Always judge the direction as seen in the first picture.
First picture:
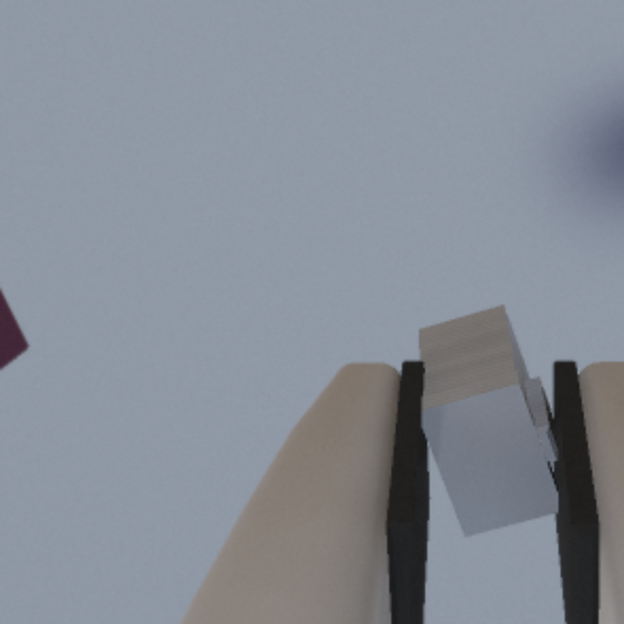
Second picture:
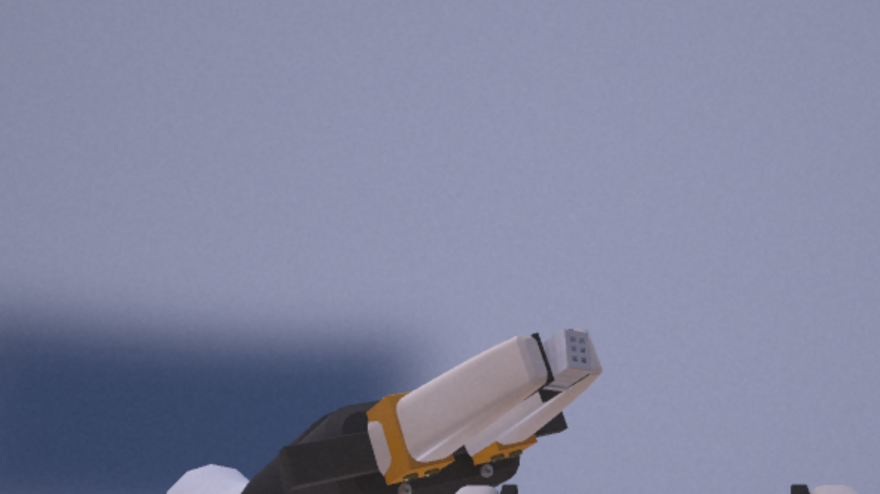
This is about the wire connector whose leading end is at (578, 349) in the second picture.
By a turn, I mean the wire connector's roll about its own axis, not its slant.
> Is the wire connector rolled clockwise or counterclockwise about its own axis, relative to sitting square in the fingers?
counterclockwise
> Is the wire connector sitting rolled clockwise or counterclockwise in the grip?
counterclockwise
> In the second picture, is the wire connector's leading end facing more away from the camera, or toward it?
toward
